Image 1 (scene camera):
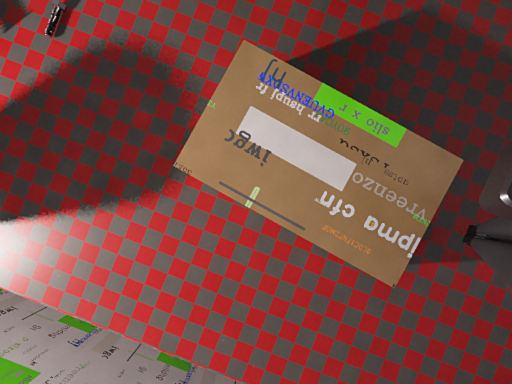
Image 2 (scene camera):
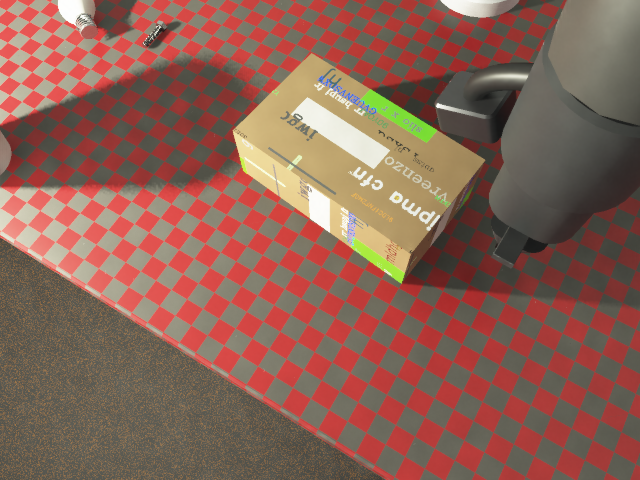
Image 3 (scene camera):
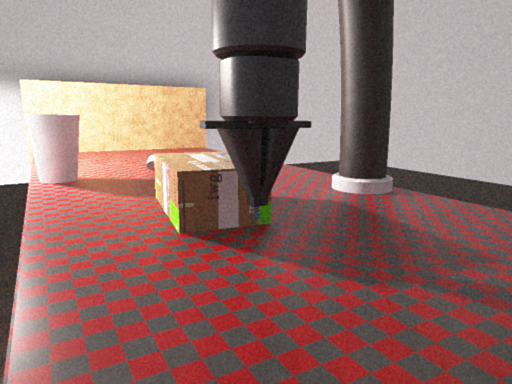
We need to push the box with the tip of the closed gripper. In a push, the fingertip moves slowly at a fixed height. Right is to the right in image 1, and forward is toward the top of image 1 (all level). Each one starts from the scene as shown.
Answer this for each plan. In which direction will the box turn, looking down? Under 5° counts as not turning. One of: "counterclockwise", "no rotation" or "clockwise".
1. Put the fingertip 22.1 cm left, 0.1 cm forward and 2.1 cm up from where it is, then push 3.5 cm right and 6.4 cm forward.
clockwise
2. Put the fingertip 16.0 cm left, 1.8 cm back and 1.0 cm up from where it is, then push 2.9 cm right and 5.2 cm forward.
no rotation
